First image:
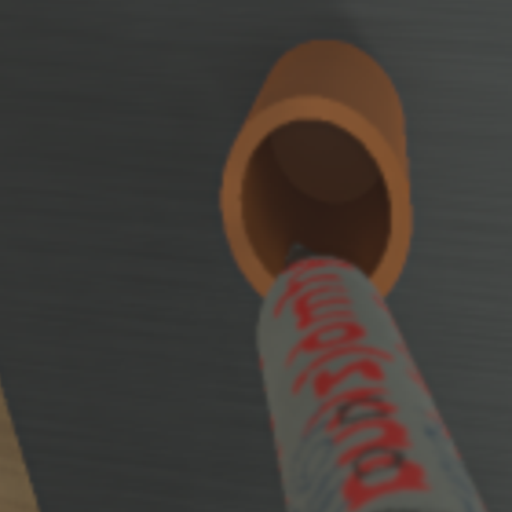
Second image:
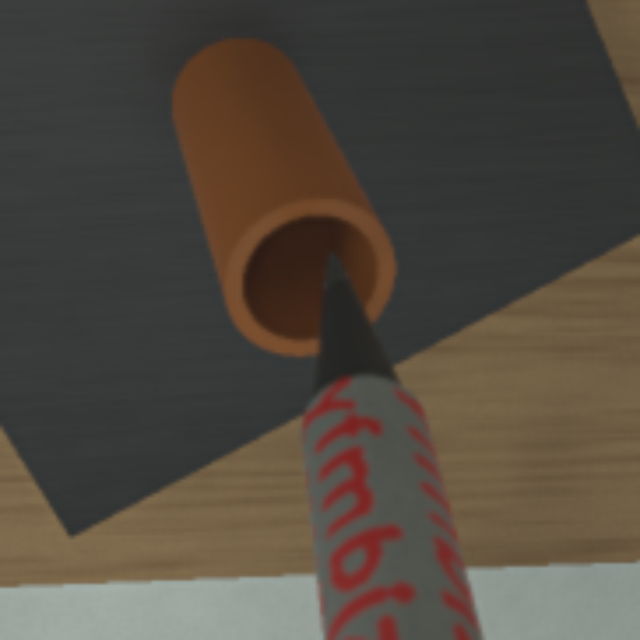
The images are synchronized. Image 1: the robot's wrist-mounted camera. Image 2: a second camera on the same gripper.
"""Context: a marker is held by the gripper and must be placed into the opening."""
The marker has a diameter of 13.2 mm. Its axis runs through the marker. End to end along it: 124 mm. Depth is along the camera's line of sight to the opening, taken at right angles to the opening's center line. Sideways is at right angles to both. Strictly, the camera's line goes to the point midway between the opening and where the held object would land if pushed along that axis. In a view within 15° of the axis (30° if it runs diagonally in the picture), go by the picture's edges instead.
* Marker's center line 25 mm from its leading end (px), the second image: x=358, y=398
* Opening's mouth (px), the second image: x=310, y=278
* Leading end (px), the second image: x=332, y=258
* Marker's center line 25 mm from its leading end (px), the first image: x=320, y=323
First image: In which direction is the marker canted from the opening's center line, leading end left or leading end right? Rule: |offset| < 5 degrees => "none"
Left
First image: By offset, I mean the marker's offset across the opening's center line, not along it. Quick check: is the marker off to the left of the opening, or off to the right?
It's off to the left.
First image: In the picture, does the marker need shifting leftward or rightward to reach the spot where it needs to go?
It needs shifting rightward.
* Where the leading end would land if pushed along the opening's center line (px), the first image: x=297, y=245
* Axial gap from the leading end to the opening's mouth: 2.0 mm
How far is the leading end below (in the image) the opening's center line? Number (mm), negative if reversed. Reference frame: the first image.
4.0
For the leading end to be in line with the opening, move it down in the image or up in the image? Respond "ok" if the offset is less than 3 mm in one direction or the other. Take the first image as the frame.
Up
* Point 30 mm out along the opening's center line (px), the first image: x=300, y=286
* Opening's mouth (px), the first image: x=315, y=206
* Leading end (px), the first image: x=296, y=250
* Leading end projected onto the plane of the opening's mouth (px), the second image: x=328, y=249
